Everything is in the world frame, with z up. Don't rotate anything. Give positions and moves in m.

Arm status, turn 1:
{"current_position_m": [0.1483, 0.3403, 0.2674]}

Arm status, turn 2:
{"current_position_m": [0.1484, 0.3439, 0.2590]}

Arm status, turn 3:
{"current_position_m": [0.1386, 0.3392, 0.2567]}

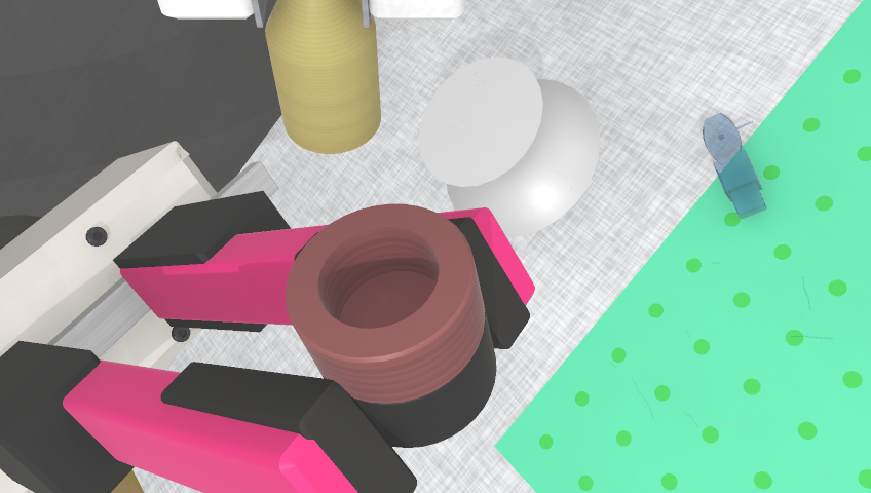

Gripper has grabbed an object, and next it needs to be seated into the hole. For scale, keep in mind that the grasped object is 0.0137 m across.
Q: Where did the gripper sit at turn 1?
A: [0.1483, 0.3403, 0.2674]
